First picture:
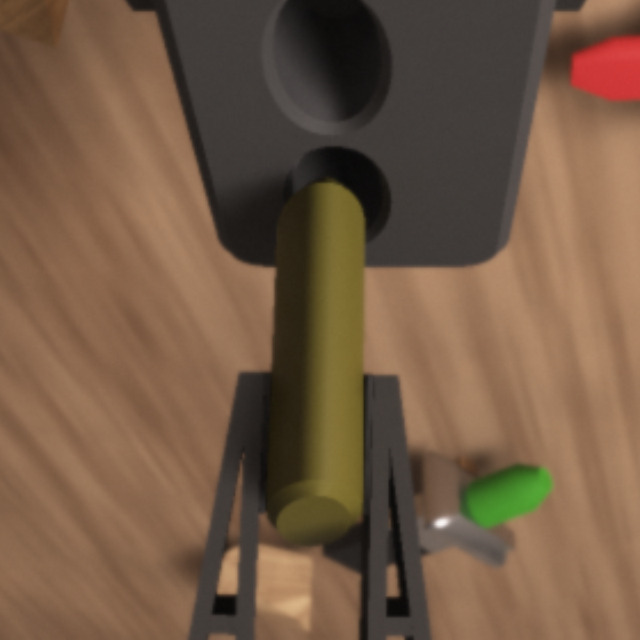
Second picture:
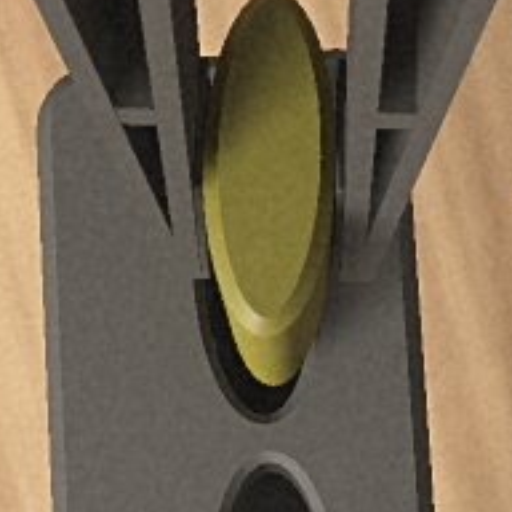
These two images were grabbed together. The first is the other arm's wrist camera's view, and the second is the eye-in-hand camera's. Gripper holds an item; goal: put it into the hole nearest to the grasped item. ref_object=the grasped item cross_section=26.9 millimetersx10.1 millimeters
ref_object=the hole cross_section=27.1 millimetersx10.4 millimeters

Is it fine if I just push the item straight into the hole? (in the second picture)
Not yet. Roll the item 5 degrees counterclockwise, as seen from its back end. Move the item 1.9 mm left and 2.2 mm down in the image. Then push it straight in.
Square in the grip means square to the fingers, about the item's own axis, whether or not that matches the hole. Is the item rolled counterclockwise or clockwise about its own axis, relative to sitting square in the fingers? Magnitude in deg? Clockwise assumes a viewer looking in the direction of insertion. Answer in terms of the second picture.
0 degrees
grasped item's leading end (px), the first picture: (320, 222)
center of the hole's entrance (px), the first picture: (337, 201)
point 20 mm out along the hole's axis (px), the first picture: (334, 370)
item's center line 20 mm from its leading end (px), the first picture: (316, 390)
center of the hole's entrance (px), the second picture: (257, 273)
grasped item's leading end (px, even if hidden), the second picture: (276, 246)
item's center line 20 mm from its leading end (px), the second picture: (272, 199)
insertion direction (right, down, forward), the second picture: [0.02, 0.13, 0.99]
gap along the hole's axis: 1.7 mm
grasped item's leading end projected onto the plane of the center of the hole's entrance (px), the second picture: (276, 250)
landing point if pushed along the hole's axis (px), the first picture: (321, 209)
